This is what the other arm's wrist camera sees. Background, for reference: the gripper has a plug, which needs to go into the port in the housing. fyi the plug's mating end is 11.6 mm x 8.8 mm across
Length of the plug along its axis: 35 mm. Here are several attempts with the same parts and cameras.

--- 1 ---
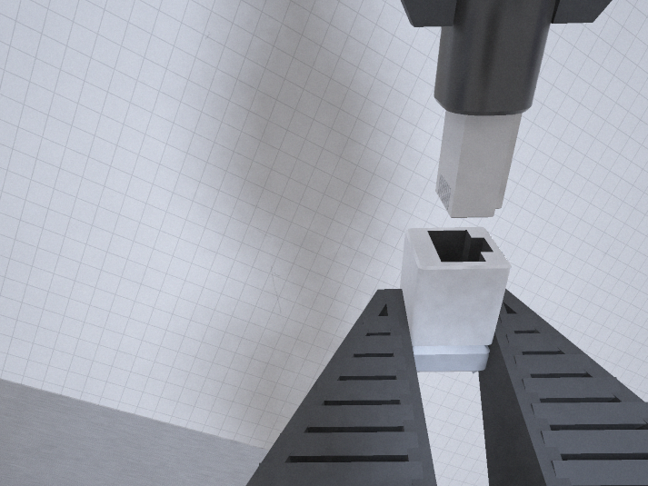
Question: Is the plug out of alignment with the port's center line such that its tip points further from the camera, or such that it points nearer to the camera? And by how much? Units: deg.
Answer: 0°
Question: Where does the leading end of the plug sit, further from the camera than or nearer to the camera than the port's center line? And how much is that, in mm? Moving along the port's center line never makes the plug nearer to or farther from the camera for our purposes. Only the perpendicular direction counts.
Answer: 0 mm
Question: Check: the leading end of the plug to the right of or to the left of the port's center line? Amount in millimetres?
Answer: 0 mm
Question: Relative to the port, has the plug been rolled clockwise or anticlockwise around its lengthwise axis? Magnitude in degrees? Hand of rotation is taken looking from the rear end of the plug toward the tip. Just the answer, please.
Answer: 0°
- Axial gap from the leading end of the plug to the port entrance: 7 mm

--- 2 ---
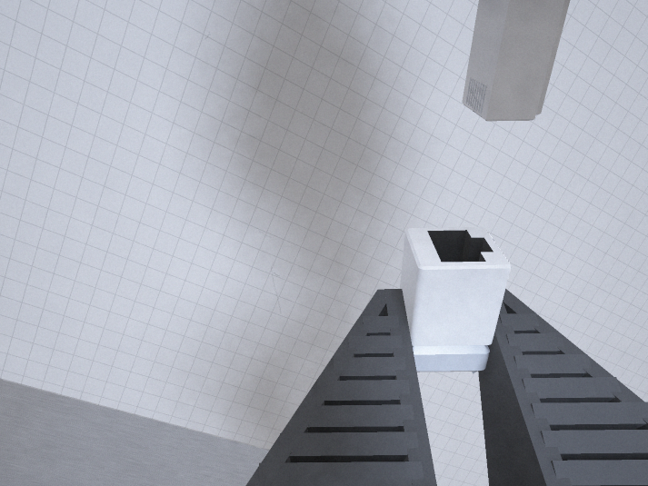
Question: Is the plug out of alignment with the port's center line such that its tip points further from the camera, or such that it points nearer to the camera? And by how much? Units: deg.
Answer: 0°
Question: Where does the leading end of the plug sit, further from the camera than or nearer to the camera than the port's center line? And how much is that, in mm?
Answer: 0 mm
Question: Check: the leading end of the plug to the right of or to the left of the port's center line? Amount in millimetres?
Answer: 3 mm right
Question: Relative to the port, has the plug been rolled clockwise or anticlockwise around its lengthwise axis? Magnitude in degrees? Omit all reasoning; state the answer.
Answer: 2° anticlockwise
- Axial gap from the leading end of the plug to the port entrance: 21 mm

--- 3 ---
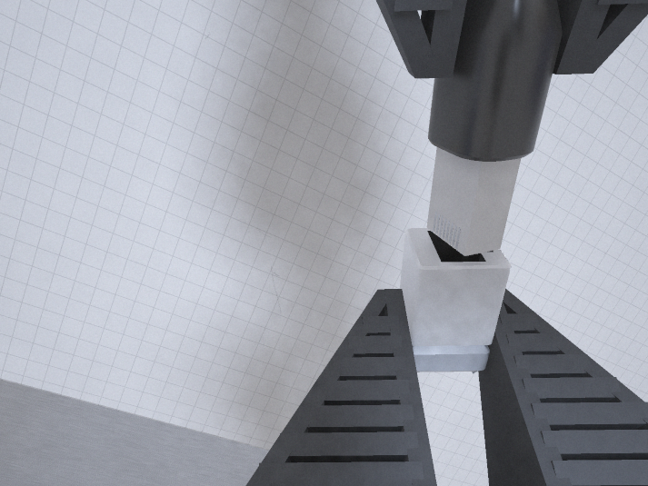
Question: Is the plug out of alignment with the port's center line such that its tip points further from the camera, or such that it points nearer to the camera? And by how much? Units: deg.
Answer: 0°
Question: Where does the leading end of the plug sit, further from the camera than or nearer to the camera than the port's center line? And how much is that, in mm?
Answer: 1 mm nearer
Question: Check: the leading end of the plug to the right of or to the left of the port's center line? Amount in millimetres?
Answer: 1 mm right
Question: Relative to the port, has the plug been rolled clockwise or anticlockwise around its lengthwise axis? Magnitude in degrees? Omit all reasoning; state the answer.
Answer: 19° anticlockwise
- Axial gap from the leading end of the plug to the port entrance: 2 mm

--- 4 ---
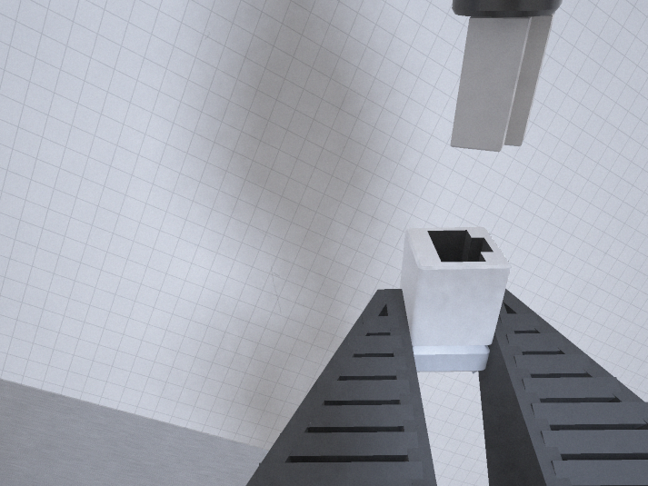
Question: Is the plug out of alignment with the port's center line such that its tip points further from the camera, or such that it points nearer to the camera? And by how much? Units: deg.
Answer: 2° further
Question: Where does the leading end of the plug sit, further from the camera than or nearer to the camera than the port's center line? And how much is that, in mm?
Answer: 4 mm nearer
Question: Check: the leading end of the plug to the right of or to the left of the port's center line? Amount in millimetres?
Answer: 1 mm right
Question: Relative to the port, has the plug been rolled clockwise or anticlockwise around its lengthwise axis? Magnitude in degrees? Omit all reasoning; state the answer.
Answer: 25° clockwise
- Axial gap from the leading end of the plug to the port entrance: 19 mm

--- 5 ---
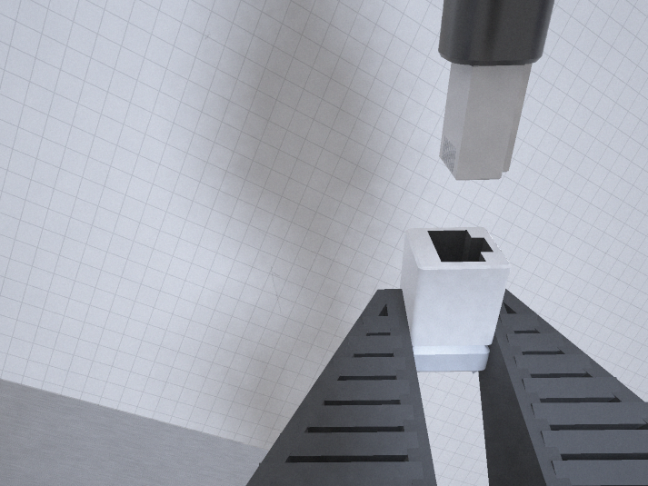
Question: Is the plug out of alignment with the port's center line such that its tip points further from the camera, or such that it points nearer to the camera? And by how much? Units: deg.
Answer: 0°
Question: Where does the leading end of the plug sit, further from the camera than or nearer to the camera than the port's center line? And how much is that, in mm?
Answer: 0 mm
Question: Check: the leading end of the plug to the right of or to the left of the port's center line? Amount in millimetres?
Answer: 0 mm
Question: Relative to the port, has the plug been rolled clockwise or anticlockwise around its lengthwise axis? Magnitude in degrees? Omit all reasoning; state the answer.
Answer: 0°
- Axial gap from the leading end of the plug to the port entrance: 13 mm

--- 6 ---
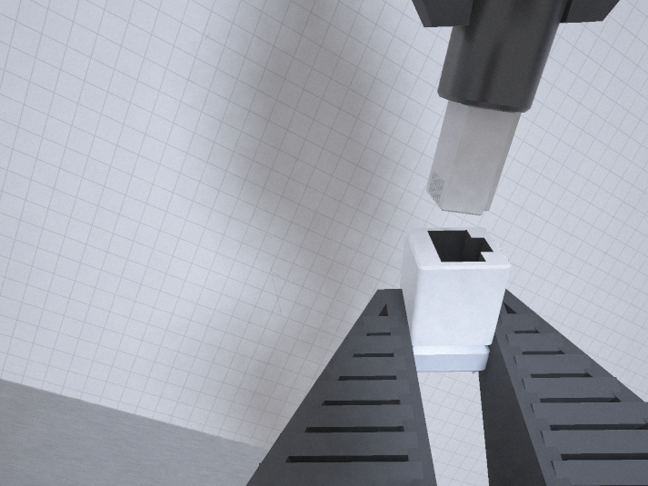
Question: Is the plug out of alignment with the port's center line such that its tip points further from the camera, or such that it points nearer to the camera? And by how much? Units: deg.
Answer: 8° nearer
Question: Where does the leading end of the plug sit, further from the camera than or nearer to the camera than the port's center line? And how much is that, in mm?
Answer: 0 mm
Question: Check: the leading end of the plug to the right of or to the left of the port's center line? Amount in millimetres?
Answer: 2 mm left
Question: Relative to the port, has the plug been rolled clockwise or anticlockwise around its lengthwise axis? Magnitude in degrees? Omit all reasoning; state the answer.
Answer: 0°
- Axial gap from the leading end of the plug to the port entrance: 7 mm
